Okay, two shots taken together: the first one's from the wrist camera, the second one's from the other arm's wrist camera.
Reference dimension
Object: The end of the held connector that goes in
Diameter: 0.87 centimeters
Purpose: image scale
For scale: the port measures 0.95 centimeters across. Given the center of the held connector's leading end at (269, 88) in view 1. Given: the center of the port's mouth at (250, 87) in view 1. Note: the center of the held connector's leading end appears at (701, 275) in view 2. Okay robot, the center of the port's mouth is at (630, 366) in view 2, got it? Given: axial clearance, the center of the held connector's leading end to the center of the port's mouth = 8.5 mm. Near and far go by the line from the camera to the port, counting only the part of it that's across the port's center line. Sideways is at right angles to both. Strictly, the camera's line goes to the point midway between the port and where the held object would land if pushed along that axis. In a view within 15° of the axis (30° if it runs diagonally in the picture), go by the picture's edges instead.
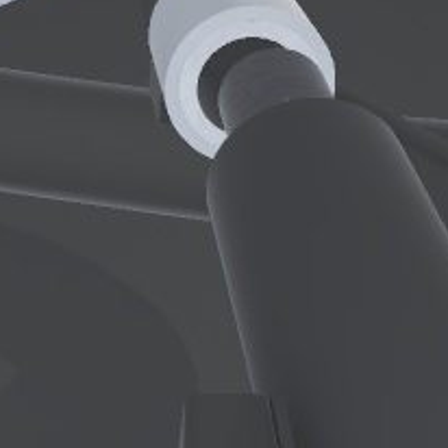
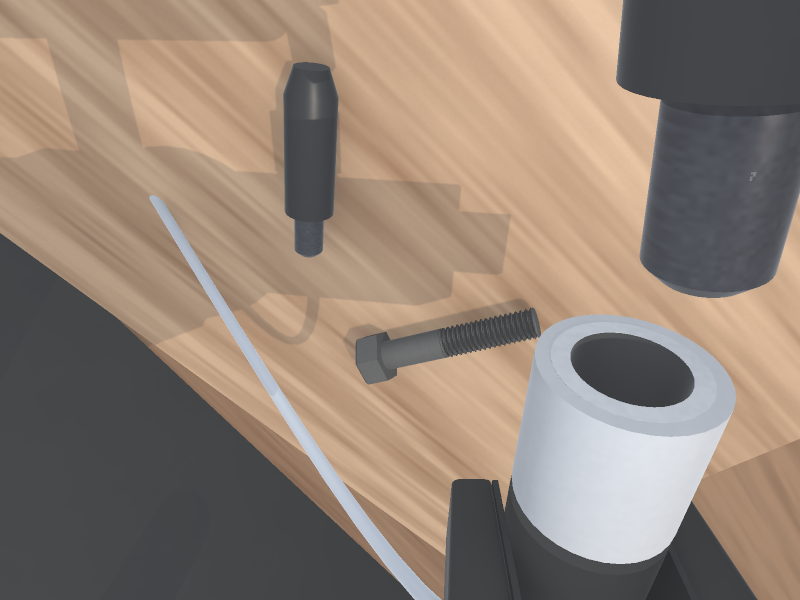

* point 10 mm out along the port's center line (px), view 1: (271, 132)
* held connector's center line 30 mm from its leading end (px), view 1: (363, 336)
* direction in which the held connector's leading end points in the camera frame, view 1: [-0.02, -0.45, 0.89]
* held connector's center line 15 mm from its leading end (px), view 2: (748, 55)
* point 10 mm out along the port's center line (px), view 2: (664, 257)
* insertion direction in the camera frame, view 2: [-0.02, 0.85, 0.53]
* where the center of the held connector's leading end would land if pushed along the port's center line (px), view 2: (669, 365)
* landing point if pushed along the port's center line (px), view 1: (251, 53)
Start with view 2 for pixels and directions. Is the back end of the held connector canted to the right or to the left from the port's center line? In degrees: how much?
left, 6 degrees
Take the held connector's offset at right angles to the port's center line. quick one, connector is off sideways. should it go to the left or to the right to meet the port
to the left
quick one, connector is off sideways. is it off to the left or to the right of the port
to the right
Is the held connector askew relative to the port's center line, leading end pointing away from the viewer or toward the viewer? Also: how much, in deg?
away, 5 degrees
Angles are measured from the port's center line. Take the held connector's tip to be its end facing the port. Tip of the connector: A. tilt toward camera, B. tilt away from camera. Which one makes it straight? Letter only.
A
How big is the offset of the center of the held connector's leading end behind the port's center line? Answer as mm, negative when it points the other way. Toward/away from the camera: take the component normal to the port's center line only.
1.8
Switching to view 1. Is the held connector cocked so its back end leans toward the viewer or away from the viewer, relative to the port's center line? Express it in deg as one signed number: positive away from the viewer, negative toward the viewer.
7
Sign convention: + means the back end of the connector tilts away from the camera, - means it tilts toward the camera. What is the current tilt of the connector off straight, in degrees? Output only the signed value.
+7
